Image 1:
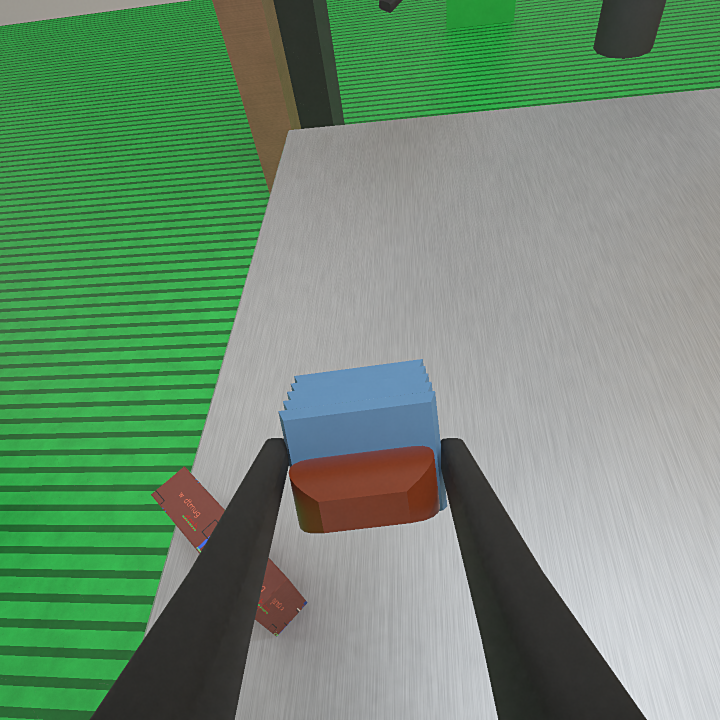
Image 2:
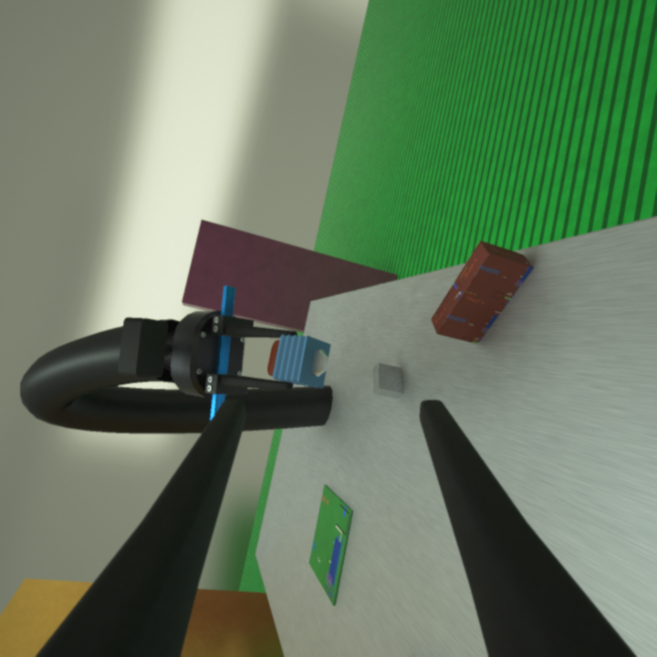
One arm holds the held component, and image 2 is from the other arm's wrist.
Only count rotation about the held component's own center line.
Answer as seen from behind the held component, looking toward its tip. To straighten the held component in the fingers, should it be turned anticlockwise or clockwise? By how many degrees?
clockwise, 8°
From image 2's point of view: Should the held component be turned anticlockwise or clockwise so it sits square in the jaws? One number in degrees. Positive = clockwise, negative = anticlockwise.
-8
